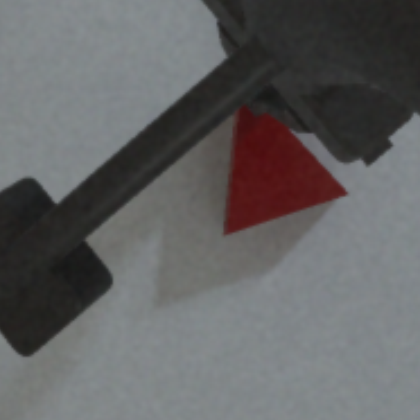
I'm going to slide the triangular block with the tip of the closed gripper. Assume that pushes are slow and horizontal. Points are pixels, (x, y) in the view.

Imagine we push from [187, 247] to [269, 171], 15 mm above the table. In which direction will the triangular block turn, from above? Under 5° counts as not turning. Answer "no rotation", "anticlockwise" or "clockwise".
anticlockwise
